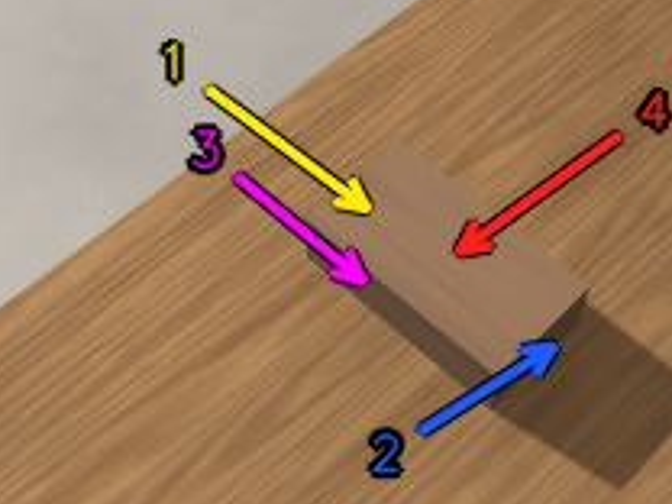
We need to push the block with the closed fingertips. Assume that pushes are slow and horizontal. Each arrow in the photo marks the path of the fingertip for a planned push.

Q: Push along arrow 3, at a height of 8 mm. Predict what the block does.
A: It slides, and turns counterclockwise by about 20° (seen from above).
